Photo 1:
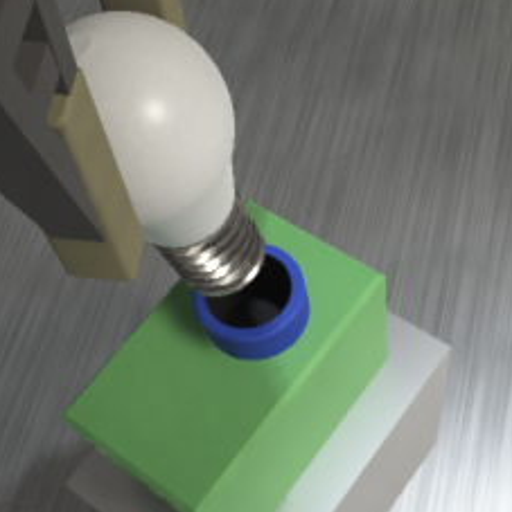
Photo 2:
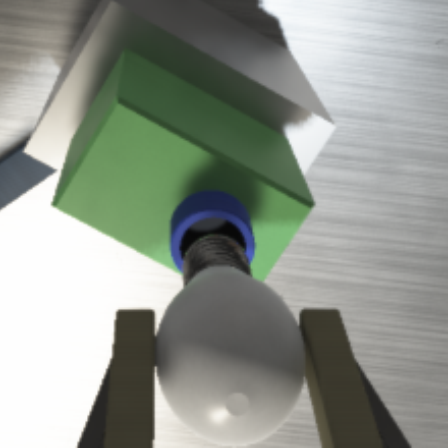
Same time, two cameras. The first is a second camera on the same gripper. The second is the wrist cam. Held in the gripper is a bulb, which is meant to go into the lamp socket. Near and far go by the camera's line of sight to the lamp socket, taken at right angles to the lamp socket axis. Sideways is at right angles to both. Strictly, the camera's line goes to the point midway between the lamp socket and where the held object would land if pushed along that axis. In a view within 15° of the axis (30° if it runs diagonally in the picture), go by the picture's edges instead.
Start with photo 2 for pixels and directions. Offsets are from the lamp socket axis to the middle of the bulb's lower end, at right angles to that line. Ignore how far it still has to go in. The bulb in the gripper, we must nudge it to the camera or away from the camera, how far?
Away from the camera, 2.0 mm.

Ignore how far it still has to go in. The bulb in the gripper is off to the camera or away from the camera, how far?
To the camera, 2.0 mm.

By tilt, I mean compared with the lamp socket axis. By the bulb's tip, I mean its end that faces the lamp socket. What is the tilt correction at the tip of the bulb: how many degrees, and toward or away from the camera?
9° toward the camera
